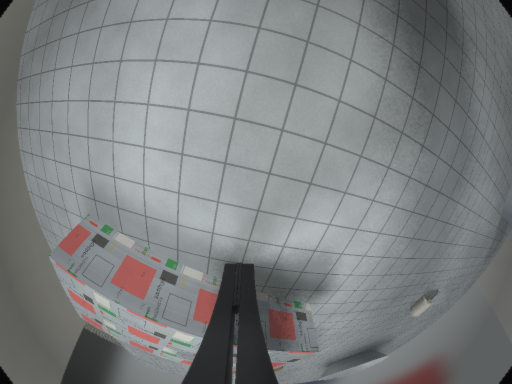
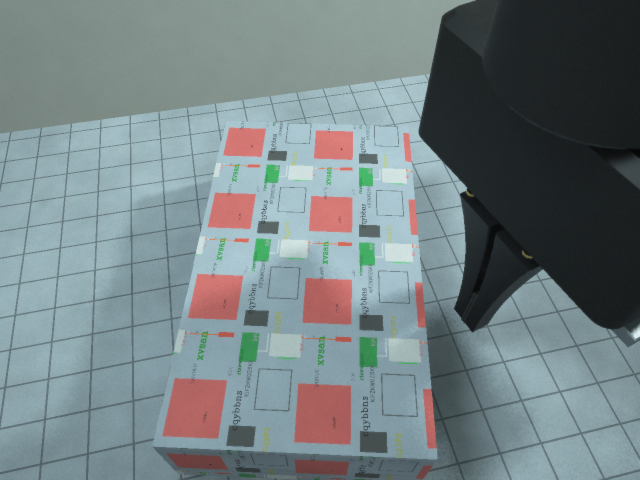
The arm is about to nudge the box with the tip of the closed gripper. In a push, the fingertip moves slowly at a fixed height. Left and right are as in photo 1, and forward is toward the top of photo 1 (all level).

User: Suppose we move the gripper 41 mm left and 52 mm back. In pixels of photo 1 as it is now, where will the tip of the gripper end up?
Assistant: (192, 306)

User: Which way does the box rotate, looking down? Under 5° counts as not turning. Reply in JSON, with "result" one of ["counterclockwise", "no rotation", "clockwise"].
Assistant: {"result": "no rotation"}
